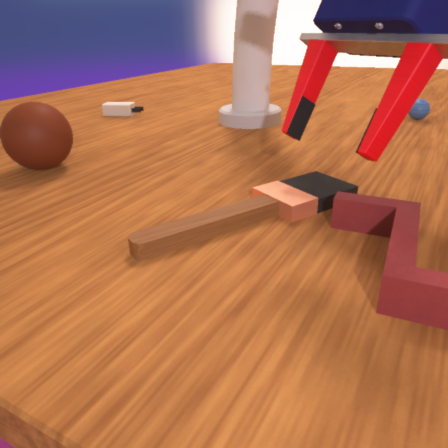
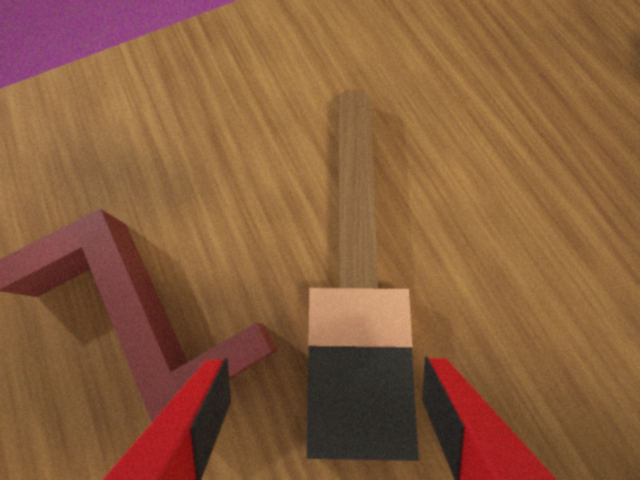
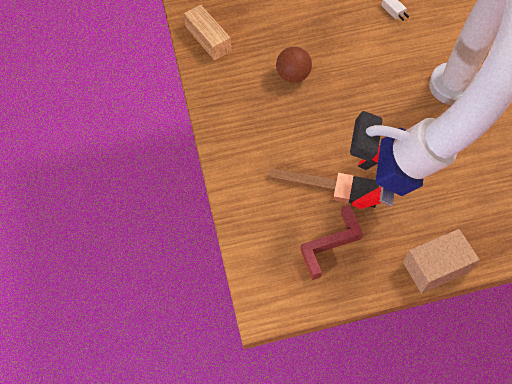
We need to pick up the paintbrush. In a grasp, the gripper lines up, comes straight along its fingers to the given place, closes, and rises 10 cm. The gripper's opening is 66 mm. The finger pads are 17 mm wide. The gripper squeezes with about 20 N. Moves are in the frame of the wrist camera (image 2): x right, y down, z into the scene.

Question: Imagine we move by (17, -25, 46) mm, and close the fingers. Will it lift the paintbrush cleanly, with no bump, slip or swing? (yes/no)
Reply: yes

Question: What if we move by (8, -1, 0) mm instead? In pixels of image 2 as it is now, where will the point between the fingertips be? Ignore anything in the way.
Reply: (348, 375)
